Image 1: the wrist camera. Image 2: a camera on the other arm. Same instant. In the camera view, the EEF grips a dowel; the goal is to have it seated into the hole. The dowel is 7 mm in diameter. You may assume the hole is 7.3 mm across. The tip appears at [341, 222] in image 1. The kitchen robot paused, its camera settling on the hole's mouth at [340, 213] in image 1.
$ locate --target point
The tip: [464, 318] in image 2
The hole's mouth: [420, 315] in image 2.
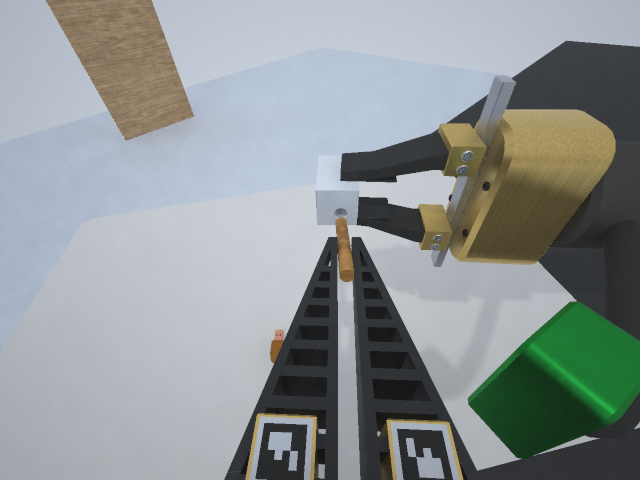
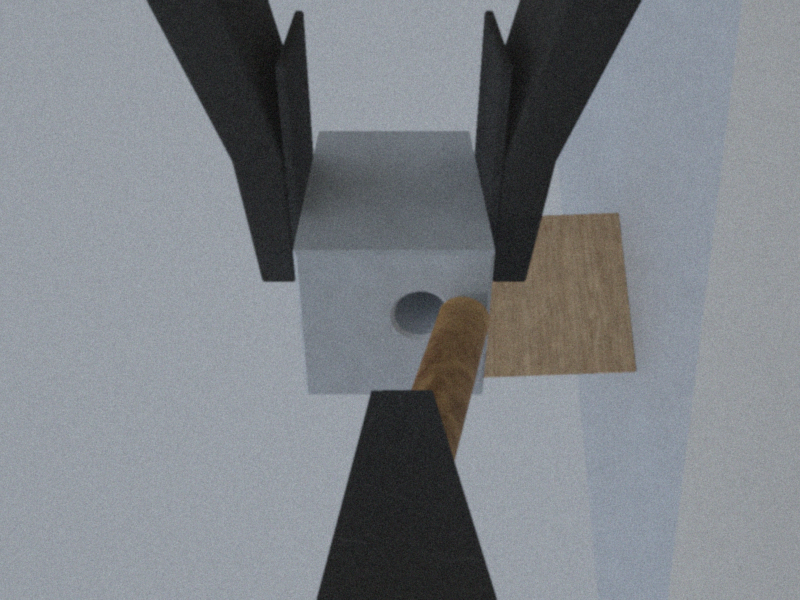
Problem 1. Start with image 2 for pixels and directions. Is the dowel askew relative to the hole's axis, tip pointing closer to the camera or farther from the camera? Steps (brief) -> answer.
Tip at [464, 318]
10 mm back along its center line: [450, 361]
If it were straight, that would be at [470, 365]
The difference has a component of 3.9 px closer to the camera
At about 6.21 px/mm, that's 3.9 / 6.21 = 0.6 mm
Its rear end leans asin(0.6 / 10) = 3° that way, so its tip points farther from the camera
Final answer: Farther
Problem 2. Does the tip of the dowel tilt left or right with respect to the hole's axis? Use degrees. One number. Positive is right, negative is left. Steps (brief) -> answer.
Tip at [464, 318]
10 mm back along its center line: [450, 361]
If it were straight, that would be at [470, 365]
The difference has a component of 18.9 px left
At about 8.03 px/mm, that's 18.9 / 8.03 = 2.4 mm
Its rear end leans asin(2.4 / 10) = 14° that way, so its tip points right
Final answer: 14
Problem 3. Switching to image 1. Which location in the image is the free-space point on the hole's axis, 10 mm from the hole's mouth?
[340, 224]
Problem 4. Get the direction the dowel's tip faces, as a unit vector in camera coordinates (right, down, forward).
[0.01, -0.50, 0.87]
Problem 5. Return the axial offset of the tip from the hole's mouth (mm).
1.0
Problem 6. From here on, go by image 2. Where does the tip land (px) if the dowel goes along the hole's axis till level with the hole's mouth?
[463, 314]
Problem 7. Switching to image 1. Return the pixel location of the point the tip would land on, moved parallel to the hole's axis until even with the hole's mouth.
[341, 221]
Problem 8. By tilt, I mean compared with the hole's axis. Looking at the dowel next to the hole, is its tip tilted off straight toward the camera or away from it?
Its tip is tilted off away from the camera.
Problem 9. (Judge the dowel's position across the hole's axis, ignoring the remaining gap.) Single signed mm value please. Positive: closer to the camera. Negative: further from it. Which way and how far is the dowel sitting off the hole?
-5.9
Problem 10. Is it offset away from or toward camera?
Away
